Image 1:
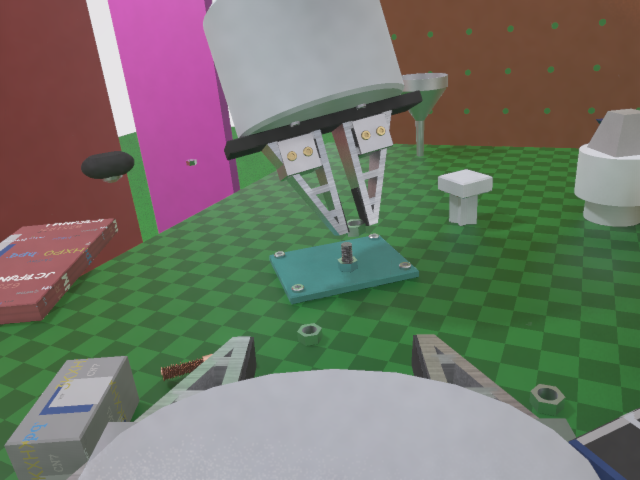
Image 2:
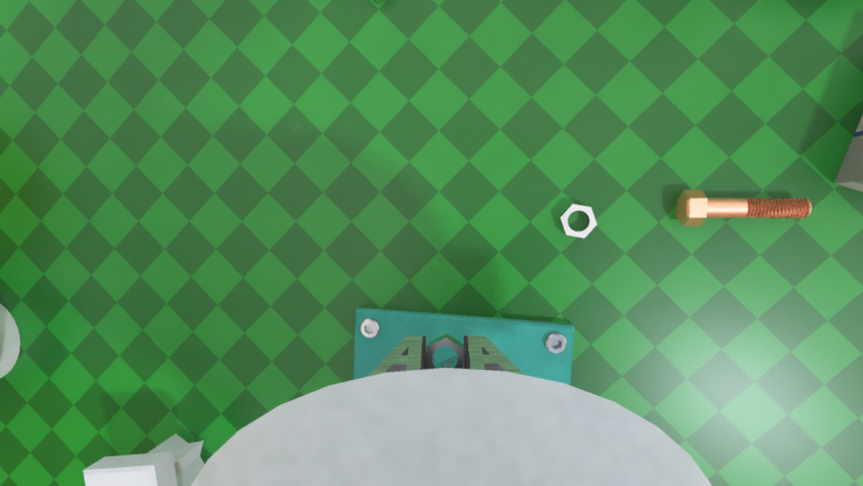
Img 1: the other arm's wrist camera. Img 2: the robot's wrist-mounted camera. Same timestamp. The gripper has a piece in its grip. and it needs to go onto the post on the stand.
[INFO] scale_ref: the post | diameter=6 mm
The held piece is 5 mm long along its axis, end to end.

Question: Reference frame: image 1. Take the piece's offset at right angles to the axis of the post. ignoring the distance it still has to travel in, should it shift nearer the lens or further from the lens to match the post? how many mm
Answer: further from the lens, 12.9 mm
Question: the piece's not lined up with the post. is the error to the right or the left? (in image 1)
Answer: to the right
